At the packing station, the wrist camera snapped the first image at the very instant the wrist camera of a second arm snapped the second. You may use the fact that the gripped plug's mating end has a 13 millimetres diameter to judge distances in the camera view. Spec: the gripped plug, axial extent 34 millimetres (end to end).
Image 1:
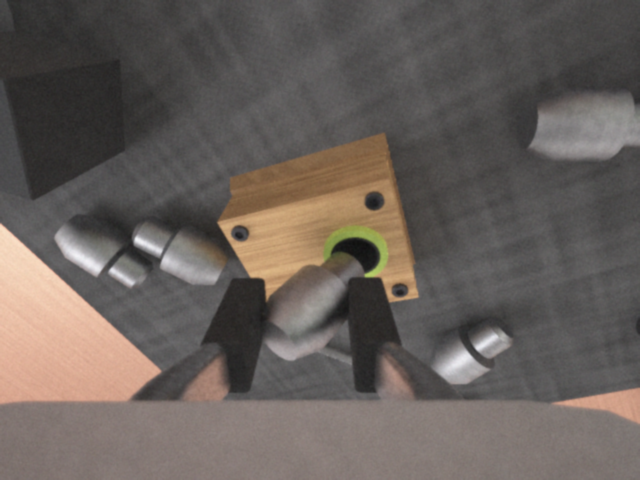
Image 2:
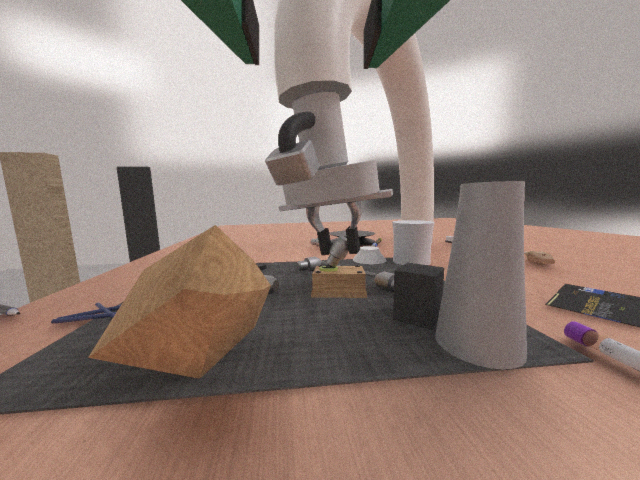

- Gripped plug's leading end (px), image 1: (349, 266)
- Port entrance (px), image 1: (355, 257)
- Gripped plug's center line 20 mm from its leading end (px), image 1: (311, 306)
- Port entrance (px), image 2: (328, 267)
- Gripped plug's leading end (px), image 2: (330, 264)
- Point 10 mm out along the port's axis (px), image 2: (328, 258)
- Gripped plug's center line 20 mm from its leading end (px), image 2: (339, 249)
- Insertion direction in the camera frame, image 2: [0.01, 1.00, 0.07]
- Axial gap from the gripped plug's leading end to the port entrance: 2 mm
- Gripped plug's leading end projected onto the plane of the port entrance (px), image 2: (330, 267)
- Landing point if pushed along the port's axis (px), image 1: (350, 261)
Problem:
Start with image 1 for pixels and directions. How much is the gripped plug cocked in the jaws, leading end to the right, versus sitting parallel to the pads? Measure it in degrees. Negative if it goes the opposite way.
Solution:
35.4
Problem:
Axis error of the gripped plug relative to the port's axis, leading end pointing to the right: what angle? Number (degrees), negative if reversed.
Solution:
30.7
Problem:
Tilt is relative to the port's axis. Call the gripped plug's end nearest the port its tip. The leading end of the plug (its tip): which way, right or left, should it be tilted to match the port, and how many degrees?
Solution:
Left, 30.7°
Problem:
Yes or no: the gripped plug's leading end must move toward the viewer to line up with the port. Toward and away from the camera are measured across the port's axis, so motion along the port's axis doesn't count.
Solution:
Yes
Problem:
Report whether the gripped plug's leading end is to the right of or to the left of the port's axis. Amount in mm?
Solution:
Left, 2 mm
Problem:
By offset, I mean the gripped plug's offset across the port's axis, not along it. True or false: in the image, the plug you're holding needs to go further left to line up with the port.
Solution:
False
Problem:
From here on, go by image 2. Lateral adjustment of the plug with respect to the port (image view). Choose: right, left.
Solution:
Left
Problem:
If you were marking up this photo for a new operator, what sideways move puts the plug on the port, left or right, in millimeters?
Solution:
Left, 2 mm
